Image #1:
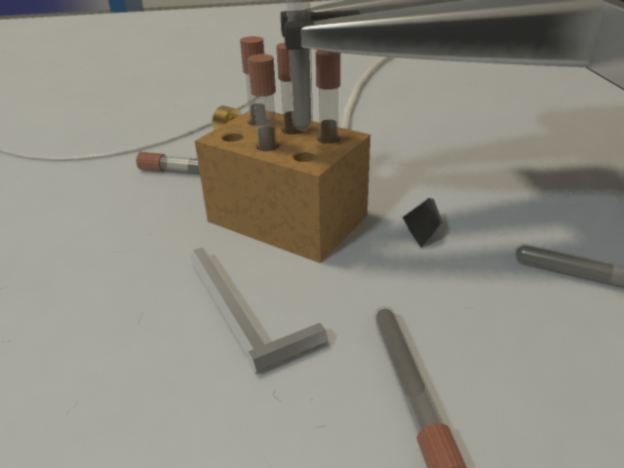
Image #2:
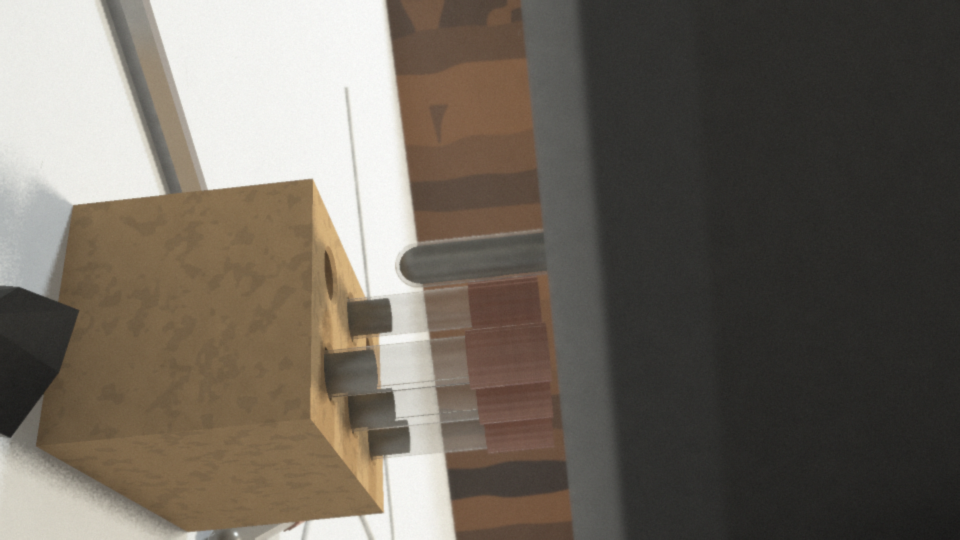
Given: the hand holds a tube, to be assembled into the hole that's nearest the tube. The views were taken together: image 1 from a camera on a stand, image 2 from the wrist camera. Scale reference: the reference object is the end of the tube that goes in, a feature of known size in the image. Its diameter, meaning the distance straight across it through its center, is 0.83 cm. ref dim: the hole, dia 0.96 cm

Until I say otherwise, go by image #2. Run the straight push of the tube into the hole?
Yes. It's lined up and straight, so slide it straight in.
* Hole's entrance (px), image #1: [305, 155]
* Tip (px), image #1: [302, 129]
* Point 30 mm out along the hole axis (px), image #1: [302, 86]
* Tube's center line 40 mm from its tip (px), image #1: [299, 27]
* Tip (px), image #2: [395, 267]
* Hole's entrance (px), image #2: [331, 275]
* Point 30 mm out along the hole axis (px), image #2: [492, 258]
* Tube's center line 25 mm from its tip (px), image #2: [530, 253]
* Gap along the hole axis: 11.9 mm
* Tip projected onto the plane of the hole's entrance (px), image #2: [331, 274]
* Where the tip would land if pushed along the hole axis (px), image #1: [303, 156]
